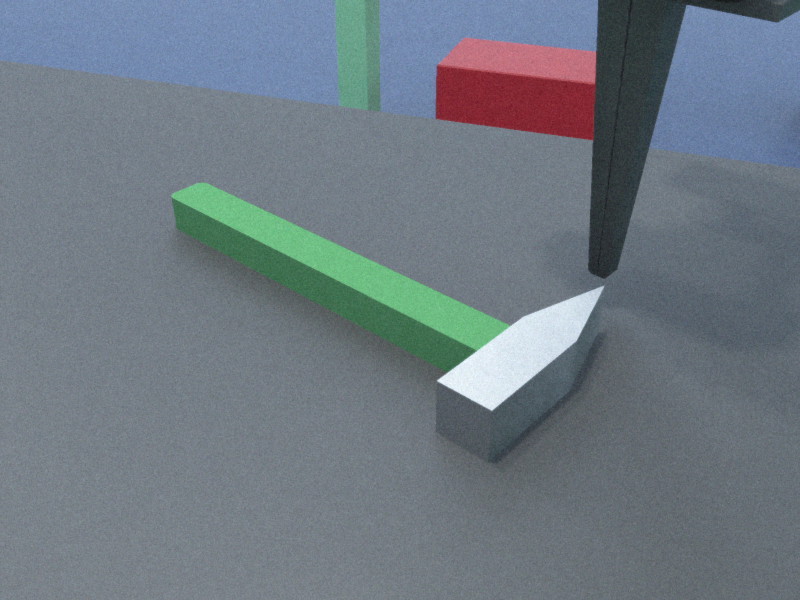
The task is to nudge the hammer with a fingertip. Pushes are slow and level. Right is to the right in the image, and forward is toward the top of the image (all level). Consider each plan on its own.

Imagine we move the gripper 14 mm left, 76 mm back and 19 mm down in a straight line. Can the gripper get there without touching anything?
No.

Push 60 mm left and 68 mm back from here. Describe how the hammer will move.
It slides along with almost no turn.

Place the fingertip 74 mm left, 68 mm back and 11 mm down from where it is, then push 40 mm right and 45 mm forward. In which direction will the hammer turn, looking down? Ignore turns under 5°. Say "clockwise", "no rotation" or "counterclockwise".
clockwise

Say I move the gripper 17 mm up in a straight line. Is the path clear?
Yes.

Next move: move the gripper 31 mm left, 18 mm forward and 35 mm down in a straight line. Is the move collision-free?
No

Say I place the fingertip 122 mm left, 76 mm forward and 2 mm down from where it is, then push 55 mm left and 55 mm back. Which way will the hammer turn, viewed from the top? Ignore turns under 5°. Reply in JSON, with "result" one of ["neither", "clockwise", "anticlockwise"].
{"result": "anticlockwise"}
